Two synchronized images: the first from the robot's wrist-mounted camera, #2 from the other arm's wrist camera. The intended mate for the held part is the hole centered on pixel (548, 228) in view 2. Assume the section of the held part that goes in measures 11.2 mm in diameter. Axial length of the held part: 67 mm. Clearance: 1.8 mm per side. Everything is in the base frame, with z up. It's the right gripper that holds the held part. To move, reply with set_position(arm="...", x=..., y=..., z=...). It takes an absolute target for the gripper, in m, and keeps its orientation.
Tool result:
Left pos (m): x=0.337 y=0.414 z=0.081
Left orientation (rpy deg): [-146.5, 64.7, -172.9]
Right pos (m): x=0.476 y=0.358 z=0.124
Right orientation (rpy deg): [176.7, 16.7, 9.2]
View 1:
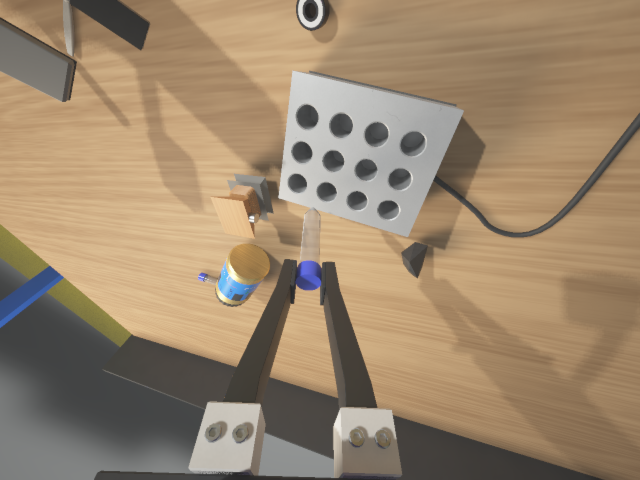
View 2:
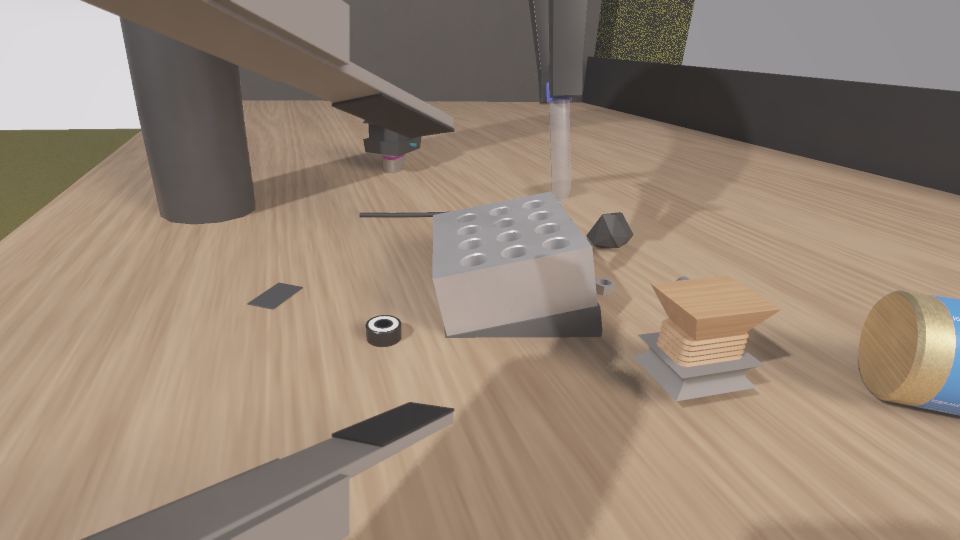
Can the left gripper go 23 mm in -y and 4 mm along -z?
set_position(arm="left", x=0.337, y=0.391, z=0.077)
